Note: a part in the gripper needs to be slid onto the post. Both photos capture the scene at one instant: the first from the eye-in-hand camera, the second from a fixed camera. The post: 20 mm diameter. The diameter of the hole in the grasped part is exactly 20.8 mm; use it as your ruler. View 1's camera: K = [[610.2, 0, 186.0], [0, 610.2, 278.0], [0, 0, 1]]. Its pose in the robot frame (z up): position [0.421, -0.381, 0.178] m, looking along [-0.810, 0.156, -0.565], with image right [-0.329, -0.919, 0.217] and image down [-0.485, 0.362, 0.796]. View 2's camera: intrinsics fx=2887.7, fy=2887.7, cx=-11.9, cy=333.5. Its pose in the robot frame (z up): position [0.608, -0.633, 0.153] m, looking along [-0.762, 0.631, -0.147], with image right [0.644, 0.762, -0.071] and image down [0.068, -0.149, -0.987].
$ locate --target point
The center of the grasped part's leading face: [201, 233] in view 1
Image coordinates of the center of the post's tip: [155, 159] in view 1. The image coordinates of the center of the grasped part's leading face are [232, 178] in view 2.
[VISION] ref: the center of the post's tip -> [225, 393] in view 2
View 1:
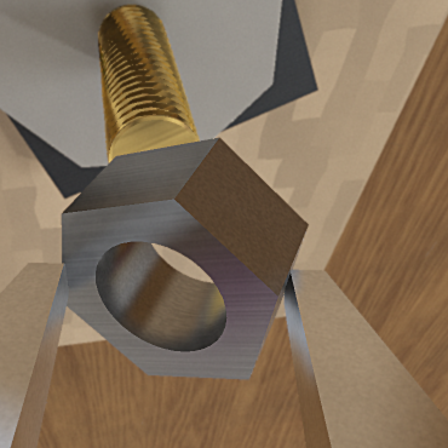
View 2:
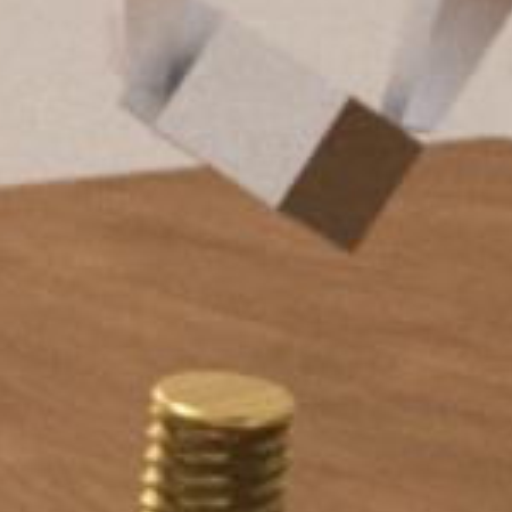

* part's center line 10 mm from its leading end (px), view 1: [177, 270]
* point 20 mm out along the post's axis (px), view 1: [166, 217]
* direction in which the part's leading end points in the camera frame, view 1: [0.38, -0.62, 0.69]
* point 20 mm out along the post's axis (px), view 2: [240, 252]
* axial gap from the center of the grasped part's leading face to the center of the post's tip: 31.6 mm
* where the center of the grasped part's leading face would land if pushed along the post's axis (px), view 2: [209, 407]
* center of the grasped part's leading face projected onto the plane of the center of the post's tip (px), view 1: [176, 137]

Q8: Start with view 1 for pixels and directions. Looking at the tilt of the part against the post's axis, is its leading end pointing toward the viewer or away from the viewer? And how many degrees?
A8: 6 degrees away

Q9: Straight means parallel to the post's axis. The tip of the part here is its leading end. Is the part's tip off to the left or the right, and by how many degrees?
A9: The right, 30°

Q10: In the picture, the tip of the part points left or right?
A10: right

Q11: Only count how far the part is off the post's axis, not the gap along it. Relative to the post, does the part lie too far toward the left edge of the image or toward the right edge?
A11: It lies too far toward the right edge.

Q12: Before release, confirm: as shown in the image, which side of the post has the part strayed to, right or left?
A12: Right

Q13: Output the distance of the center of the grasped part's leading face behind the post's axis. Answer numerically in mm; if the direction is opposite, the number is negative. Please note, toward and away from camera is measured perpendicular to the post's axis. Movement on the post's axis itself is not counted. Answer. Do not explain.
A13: -4.0

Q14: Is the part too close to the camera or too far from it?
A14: Too close
